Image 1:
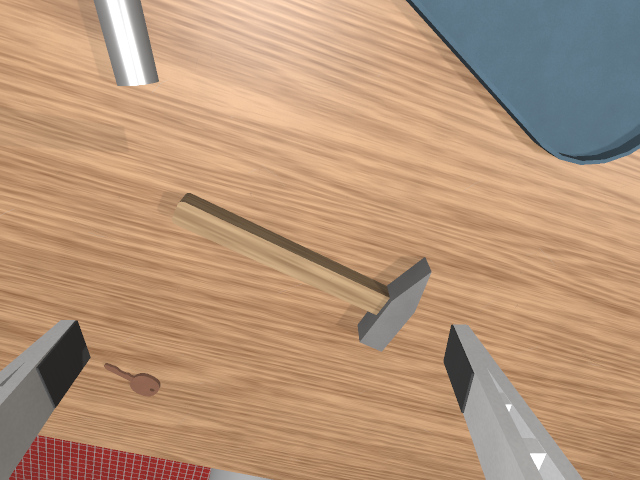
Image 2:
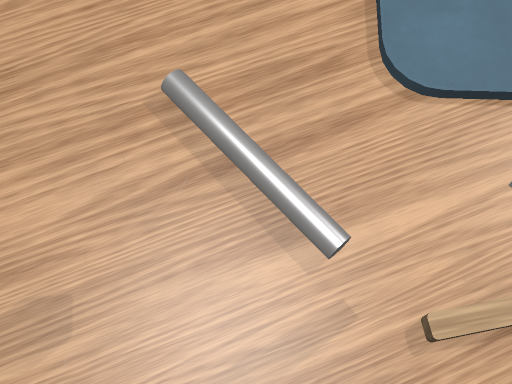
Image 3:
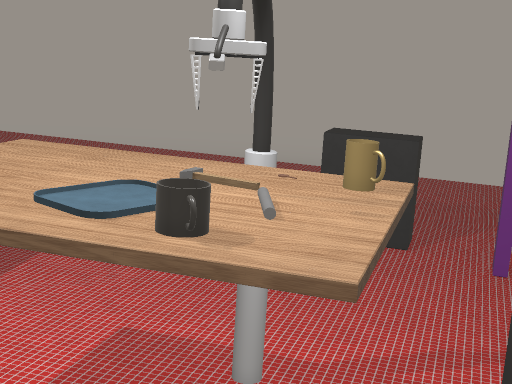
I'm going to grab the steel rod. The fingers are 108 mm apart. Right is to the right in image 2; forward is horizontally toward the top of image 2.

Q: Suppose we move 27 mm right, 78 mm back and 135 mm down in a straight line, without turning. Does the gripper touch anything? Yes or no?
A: No
